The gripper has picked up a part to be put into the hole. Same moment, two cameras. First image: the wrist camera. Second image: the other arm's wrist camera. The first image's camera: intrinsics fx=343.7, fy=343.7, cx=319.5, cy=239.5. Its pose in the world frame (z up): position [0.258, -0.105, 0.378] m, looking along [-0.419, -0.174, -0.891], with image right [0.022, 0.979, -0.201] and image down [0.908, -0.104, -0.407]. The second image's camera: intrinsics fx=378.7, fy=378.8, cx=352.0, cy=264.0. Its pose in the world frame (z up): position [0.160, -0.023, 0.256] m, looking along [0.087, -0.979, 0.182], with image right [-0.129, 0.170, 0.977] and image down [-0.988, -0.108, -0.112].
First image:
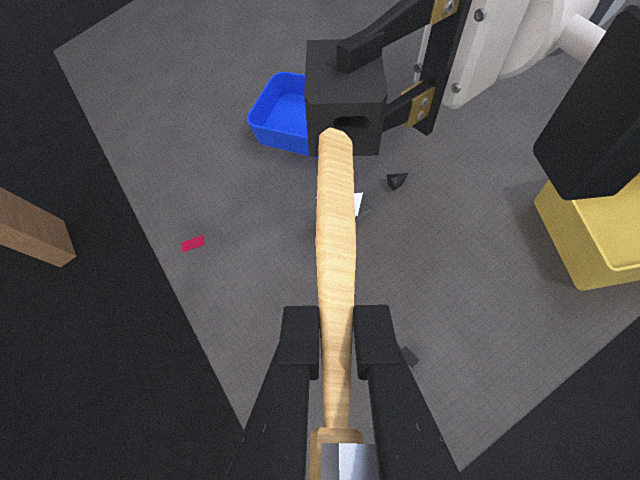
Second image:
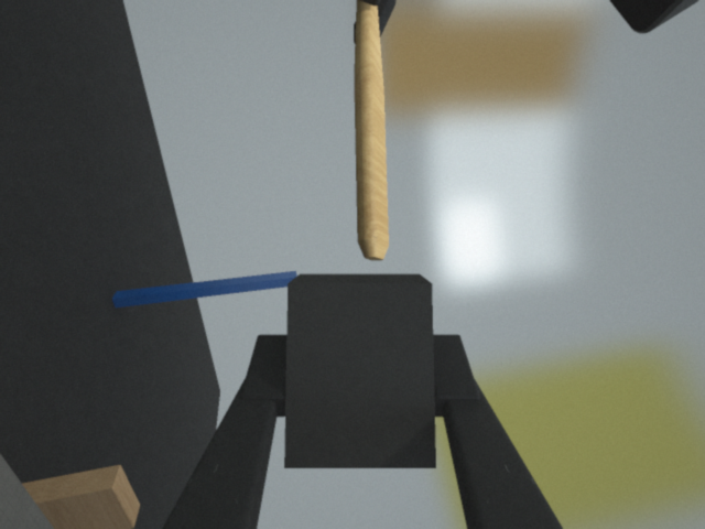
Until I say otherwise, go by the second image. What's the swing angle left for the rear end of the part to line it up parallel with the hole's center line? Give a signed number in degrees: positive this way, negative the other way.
-1
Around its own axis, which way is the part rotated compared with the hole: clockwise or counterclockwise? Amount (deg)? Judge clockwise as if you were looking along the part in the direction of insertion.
24° clockwise
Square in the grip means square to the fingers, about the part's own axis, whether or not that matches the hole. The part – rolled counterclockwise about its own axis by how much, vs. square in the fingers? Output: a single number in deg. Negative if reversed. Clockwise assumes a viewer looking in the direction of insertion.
-24
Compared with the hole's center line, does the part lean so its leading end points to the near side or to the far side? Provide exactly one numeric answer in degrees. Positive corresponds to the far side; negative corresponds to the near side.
-1
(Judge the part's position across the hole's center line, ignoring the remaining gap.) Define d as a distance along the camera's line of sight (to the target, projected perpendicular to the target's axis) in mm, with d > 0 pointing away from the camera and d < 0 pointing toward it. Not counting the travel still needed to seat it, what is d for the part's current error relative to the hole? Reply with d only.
6.0
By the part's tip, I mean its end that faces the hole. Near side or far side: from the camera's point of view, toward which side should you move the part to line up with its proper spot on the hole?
Near side
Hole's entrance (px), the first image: (351, 123)
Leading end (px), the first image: (335, 133)
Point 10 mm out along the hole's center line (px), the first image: (352, 142)
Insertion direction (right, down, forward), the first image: [0.01, -0.85, 0.53]
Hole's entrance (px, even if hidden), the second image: (374, 277)
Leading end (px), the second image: (374, 258)
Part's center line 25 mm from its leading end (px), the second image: (371, 166)
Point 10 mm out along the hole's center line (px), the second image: (374, 236)
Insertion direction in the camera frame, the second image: [0.00, 0.99, -0.11]
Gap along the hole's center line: 0.53 cm
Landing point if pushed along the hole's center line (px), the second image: (374, 279)
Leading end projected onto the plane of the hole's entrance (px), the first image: (335, 123)
